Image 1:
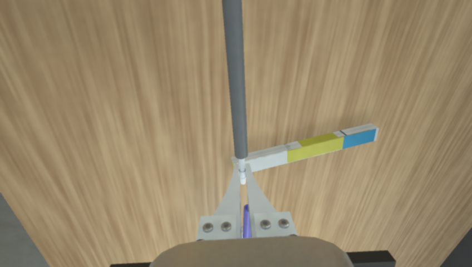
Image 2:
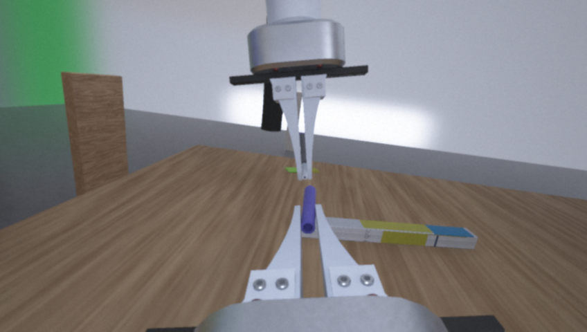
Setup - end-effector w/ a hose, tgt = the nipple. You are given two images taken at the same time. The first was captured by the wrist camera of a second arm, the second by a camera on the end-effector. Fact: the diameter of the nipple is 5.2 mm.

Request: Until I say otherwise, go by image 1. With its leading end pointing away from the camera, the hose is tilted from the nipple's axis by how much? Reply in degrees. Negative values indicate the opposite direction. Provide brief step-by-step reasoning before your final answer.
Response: Leading end at [248, 207]
30 mm back along its center line: [247, 228]
If it were straight, that would be at [249, 227]
The difference has a component of 0.9 px closer to the camera
At about 0.97 px/mm, that's 0.9 / 0.97 = 0.9 mm
Its tail end leans asin(0.9 / 30) = 2° that way, so its leading end points farther from the camera
Answer: +2
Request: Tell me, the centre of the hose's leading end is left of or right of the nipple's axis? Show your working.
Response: Leading end at [248, 207], nipple at [243, 182]
Gap along the axis ≈ 29.3 mm
Pushed straight on, it lands at [247, 184]
Its miss has a component of 4.3 px right
Scale that way ≈ 1.25 px/mm
Offset = 4.3 / 1.25 = 3.4 mm
Answer: Right
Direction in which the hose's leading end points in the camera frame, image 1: [0.00, -0.85, -0.53]
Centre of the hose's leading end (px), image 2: [310, 190]
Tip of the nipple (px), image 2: [304, 177]
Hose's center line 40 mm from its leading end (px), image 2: [308, 218]
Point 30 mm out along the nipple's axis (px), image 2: [305, 193]
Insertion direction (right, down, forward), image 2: [0.02, -0.36, 0.93]
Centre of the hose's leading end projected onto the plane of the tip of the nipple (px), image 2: [308, 174]
